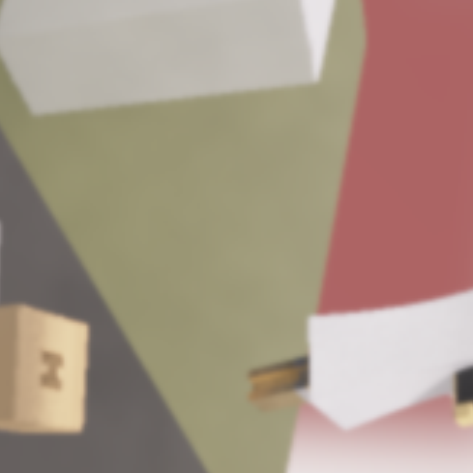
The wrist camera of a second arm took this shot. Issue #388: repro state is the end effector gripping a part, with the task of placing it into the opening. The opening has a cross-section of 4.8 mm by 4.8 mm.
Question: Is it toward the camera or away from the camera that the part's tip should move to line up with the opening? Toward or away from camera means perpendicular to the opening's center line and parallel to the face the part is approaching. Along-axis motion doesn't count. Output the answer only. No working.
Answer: Toward
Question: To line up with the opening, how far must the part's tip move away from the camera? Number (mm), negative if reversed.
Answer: -16.2
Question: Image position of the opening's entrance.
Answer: [53, 370]
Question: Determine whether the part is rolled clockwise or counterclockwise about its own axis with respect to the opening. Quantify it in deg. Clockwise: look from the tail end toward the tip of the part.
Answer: Unclear from this view: probably between 22° clockwise and 12° counterclockwise. I'd look again from closer, or from another side.
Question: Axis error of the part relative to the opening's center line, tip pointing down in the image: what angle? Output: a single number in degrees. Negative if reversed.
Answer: 10
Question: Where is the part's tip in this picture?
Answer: [255, 391]
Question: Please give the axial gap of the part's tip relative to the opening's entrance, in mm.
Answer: 21.1 mm
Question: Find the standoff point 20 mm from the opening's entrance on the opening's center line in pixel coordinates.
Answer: [185, 361]
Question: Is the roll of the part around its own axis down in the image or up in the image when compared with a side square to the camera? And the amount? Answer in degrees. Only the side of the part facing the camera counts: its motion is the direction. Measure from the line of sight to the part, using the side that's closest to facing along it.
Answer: Unclear from this view: somewhere between 36° up and 2° up. I'd look again from closer, or from another side.
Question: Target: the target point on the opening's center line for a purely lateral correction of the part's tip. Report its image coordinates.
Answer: [193, 361]
